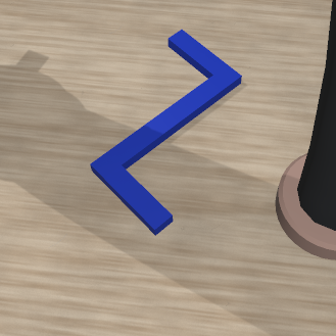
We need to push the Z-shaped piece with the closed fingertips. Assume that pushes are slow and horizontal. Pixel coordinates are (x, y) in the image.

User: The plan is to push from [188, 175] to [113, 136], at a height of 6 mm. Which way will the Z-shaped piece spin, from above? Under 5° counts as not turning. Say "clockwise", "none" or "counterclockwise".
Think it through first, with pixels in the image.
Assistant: In the image, it goes mostly left.
The center of mass is at [170, 121].
The push's line passes below the center of mass.
Pushing left, below the center of mass, turns it clockwise.
Answer: clockwise
